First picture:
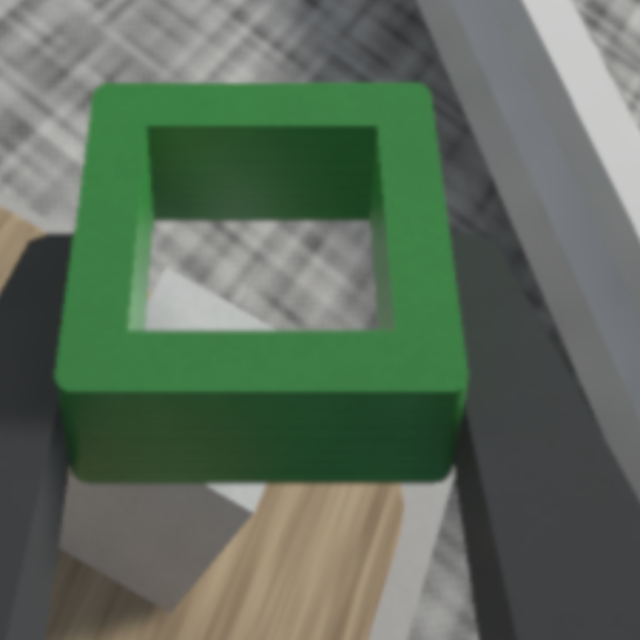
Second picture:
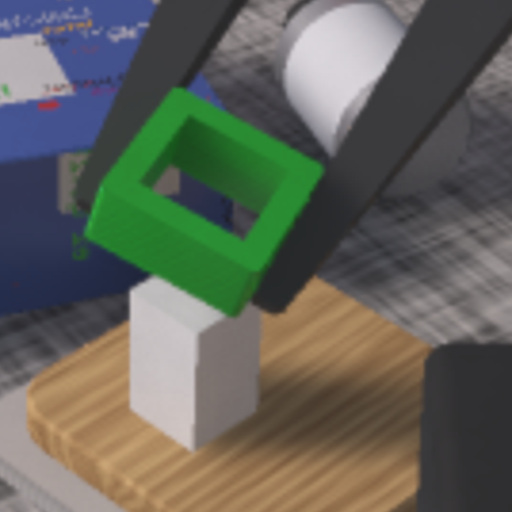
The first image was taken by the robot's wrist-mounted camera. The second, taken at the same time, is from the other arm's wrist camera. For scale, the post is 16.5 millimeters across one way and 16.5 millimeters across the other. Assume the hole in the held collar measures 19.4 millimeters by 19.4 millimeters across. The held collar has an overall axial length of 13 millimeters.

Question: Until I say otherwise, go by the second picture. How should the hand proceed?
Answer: Tilt the held collar's top 14° to the left and 13° further from the camera, pivoting on its lower end. Twist it 21° clockwise, as seen from its top. Then guide it straight on.
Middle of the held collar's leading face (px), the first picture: [261, 316]
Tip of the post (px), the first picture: [207, 383]
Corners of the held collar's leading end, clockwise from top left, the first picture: [104, 177], [418, 177], [454, 485], [68, 485]
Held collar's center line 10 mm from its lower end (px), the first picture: [261, 242]
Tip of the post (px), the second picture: [196, 291]
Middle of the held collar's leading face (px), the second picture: [195, 225]
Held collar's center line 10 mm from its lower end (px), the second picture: [211, 187]
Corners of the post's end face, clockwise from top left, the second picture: [129, 290], [196, 252], [263, 293], [196, 333]
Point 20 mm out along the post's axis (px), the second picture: [199, 197]
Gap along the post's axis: 13.8 mm
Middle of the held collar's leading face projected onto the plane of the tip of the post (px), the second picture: [193, 290]
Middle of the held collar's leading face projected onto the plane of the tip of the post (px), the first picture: [215, 386]
